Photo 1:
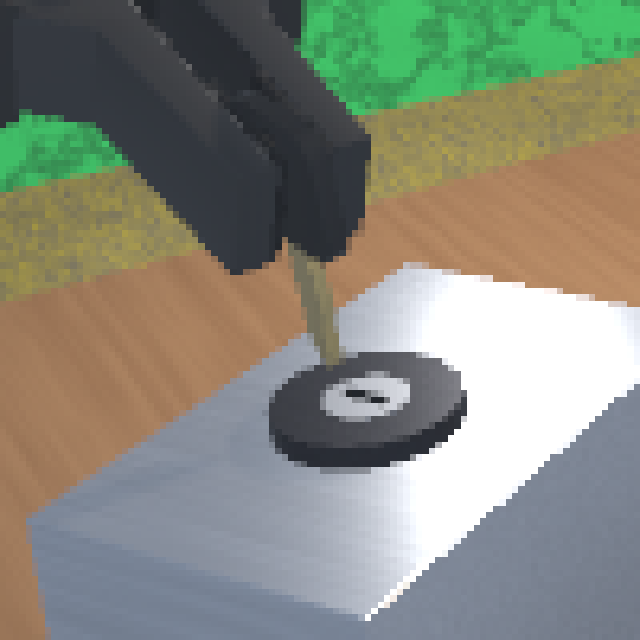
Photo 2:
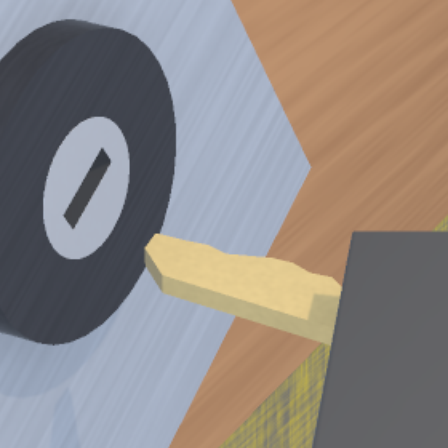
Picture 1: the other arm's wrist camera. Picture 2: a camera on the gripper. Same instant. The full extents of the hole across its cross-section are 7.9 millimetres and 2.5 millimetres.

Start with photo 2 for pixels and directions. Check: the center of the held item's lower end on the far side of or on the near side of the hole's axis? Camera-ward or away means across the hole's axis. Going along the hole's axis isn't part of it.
Far side
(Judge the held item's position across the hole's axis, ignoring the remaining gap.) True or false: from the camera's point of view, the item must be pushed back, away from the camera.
False
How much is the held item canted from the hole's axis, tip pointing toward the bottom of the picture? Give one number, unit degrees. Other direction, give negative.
-3
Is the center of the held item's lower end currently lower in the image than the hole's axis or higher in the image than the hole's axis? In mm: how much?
Lower, 4.1 mm
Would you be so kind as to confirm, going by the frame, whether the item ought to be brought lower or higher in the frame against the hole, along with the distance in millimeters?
Higher, 4.1 mm
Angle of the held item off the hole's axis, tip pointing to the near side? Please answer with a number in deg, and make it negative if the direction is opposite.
11
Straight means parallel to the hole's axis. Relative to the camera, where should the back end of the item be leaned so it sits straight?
Toward the camera
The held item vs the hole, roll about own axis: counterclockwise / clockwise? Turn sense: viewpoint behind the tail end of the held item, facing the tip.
Clockwise
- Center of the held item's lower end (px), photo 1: [333, 359]
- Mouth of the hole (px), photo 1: [366, 396]
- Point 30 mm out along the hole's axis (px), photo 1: [344, 216]
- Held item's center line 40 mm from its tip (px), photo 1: [278, 136]
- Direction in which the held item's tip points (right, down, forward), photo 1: [0.12, 0.86, 0.49]
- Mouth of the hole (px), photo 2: [87, 188]
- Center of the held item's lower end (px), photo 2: [150, 249]
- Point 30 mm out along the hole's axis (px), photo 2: [374, 261]
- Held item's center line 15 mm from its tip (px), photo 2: [301, 296]
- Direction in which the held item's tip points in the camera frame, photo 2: [-0.95, -0.29, 0.10]
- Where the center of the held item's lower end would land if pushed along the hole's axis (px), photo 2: [84, 232]
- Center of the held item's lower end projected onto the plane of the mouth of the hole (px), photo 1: [338, 402]
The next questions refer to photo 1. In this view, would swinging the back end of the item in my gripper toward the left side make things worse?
Yes
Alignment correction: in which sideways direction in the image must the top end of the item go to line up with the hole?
Right
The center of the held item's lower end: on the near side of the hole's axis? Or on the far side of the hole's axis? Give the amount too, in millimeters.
Near side, 0.3 mm
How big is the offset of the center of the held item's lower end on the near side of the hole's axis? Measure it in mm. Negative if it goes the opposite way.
0.3
